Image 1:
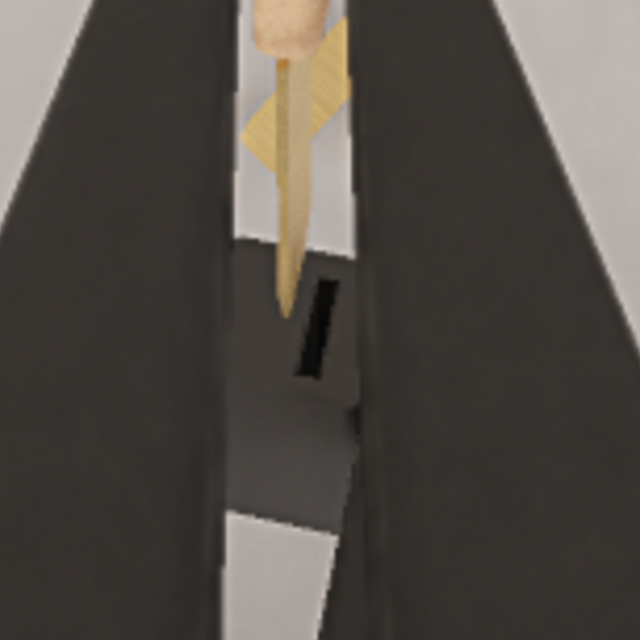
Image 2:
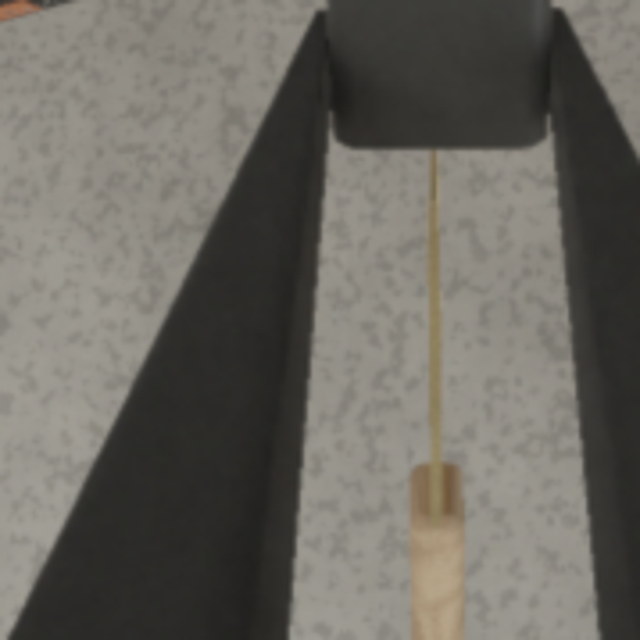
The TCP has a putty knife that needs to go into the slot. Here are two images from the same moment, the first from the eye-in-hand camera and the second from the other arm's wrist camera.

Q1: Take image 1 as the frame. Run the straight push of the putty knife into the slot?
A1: Not yet. Shift the putty knife 4.1 mm to the right and 0.8 mm nearer to the camera. Then slide it straight in.

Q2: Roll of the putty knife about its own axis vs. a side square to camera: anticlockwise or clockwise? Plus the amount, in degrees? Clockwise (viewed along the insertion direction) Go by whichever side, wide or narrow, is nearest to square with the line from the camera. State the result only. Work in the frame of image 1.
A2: 12 degrees clockwise
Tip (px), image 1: [295, 280]
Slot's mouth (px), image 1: [318, 324]
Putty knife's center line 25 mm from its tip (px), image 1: [294, 192]
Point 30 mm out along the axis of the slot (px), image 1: [319, 223]
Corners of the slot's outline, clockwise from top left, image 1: [318, 274], [338, 278], [318, 376], [297, 371]
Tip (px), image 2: [433, 172]
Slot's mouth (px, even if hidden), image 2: [405, 104]
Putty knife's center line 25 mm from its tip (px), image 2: [434, 303]
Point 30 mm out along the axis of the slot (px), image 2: [408, 267]
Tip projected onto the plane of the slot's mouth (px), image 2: [432, 104]
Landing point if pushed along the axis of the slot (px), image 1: [295, 319]

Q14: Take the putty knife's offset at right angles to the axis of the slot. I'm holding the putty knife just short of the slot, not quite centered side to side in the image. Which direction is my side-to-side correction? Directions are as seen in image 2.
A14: Leftward.
